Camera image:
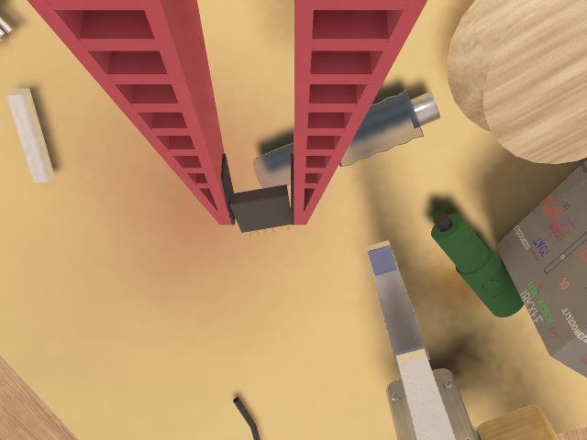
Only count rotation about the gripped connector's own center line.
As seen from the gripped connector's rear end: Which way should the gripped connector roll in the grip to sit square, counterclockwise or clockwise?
clockwise
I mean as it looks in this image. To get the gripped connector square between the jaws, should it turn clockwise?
yes
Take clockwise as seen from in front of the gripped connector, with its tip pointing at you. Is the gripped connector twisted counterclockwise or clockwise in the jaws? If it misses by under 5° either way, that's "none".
clockwise
